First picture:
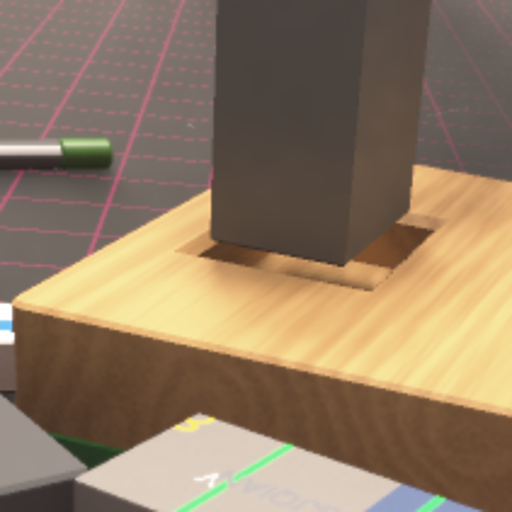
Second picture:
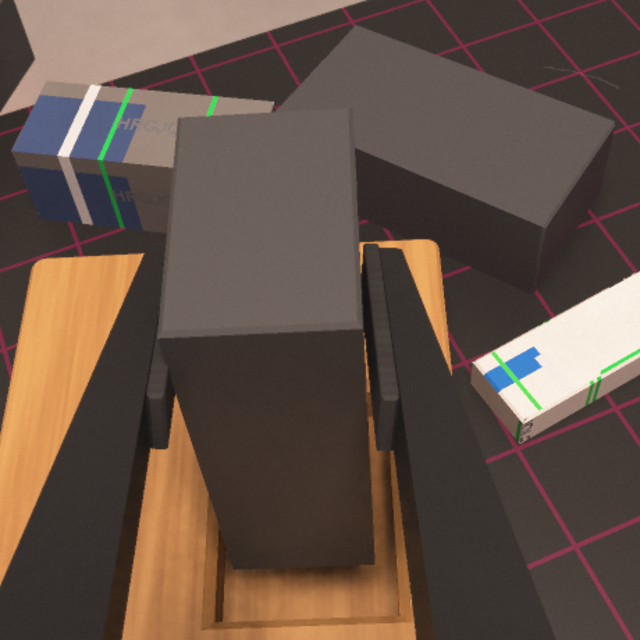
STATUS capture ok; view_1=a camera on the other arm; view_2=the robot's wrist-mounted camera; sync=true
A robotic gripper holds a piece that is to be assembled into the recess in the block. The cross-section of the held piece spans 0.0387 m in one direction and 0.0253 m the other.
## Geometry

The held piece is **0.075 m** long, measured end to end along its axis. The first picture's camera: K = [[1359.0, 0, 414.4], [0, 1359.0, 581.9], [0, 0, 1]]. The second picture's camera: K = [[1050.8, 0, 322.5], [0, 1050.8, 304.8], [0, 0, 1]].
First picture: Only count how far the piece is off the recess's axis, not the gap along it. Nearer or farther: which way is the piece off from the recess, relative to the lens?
Nearer
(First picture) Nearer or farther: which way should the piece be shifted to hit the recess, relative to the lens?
Farther
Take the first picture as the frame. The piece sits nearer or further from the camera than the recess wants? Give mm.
Nearer, 3.5 mm.
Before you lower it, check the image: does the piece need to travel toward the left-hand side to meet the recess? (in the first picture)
No
